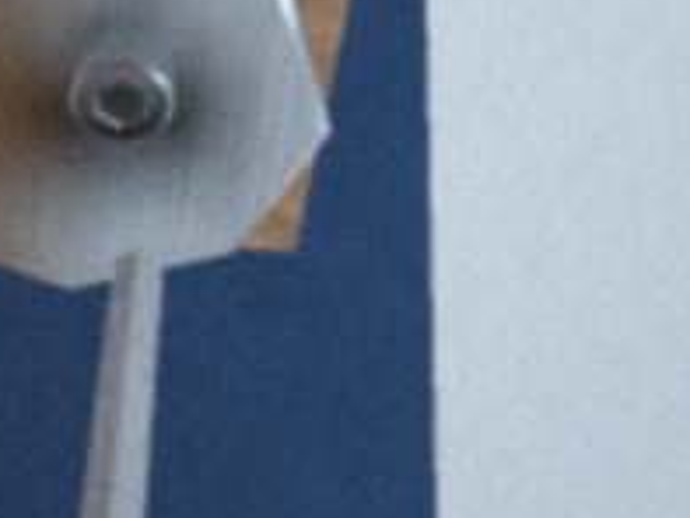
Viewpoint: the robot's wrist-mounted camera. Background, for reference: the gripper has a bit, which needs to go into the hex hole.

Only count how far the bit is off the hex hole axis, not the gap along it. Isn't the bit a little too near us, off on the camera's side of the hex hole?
No
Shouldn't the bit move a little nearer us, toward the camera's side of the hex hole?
Yes
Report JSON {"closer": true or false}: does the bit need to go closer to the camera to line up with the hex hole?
{"closer": true}
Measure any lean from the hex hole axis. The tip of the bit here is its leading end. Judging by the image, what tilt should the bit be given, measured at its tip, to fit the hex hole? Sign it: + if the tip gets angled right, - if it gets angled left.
-2.1°
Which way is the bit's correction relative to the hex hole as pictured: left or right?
Left
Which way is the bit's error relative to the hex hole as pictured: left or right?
Right
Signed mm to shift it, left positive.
3.6 mm
